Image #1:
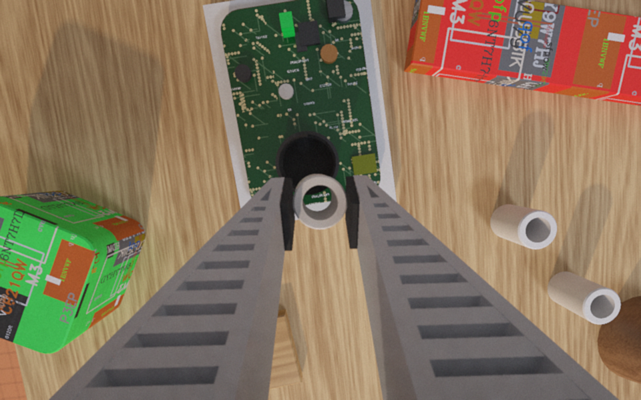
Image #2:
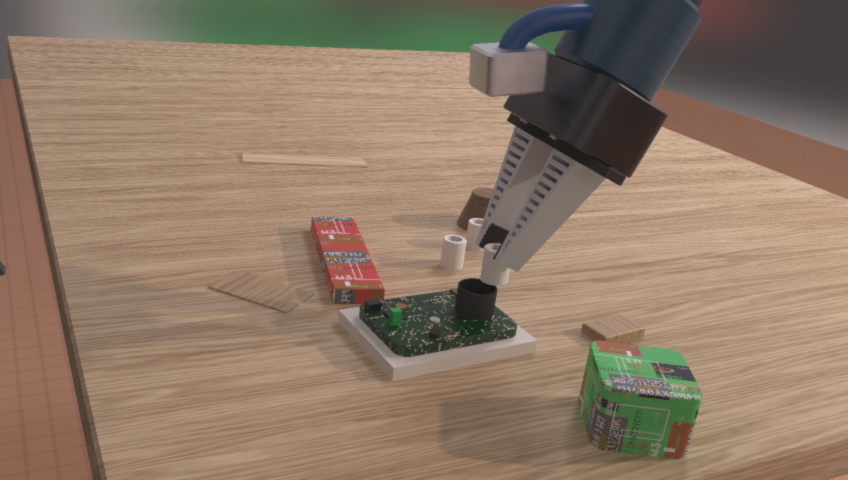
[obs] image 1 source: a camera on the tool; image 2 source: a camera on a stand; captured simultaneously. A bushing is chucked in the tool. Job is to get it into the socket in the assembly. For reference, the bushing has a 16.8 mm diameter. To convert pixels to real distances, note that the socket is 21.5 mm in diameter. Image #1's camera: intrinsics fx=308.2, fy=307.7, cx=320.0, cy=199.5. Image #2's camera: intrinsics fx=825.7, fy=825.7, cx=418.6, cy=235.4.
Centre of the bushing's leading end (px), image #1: (317, 196)
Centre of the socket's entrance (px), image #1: (307, 163)
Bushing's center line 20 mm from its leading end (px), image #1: (320, 202)
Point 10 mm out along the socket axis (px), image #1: (306, 163)
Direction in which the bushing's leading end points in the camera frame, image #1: [-0.06, -0.10, 0.99]
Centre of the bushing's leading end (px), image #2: (494, 280)
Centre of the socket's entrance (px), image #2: (477, 286)
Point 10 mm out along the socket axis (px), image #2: (480, 271)
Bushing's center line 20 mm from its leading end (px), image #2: (498, 249)
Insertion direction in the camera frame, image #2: [-0.11, 0.92, 0.36]
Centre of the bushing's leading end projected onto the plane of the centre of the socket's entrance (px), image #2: (493, 282)
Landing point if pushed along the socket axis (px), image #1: (317, 195)
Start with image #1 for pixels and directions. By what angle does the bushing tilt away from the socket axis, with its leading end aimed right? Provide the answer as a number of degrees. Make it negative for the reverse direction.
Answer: -2.3
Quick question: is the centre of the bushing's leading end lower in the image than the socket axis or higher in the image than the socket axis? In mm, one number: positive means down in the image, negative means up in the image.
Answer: 12.3
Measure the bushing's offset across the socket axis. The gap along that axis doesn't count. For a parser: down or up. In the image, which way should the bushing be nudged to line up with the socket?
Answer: up
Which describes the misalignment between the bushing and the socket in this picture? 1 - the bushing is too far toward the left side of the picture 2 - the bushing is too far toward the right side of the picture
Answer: 2
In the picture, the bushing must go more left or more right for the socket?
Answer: More left
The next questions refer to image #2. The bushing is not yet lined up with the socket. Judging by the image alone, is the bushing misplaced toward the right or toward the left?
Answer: Toward the right
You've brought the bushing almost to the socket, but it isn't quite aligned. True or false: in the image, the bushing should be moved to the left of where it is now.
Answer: True
